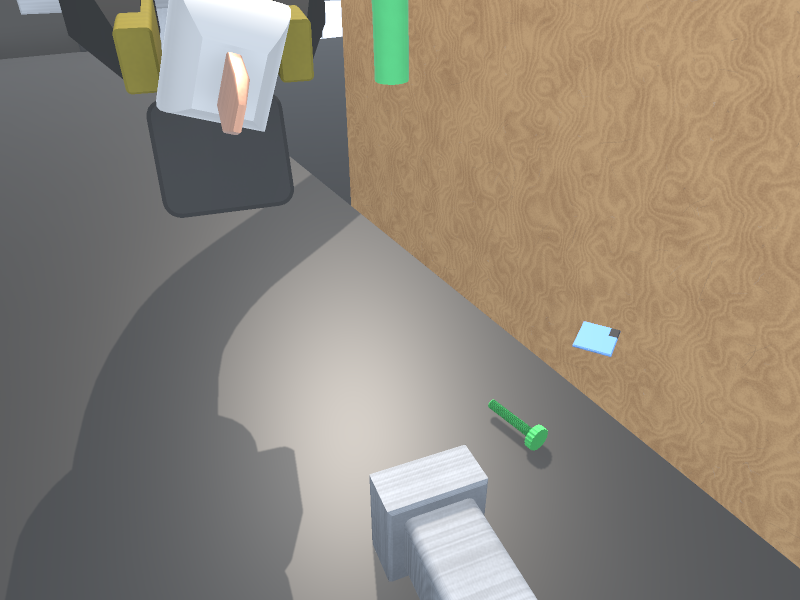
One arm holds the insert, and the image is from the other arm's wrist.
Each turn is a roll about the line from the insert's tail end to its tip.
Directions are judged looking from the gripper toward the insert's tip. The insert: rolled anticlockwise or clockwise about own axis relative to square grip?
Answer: anticlockwise

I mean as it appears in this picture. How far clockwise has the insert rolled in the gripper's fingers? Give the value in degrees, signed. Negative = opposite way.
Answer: 18

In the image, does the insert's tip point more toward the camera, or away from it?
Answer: toward

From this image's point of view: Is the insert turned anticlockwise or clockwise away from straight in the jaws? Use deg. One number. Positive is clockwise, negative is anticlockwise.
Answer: 18
